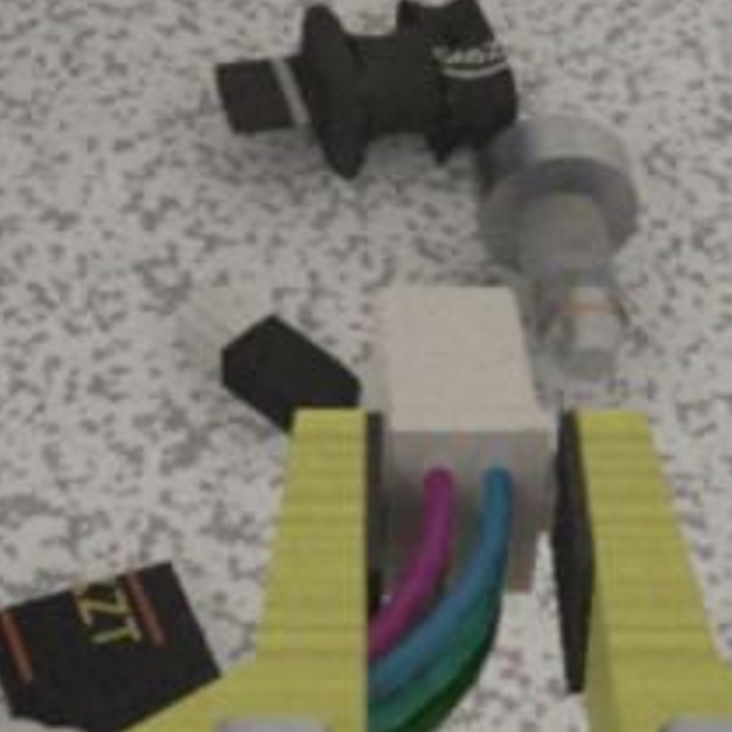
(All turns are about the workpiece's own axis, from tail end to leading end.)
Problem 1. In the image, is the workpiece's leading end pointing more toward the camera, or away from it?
Away

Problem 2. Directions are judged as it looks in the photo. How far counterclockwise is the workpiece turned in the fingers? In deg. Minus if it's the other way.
-2

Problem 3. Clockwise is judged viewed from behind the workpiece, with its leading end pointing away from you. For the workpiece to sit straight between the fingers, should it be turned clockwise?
No

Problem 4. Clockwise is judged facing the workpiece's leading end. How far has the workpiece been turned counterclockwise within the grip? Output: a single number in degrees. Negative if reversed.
+2
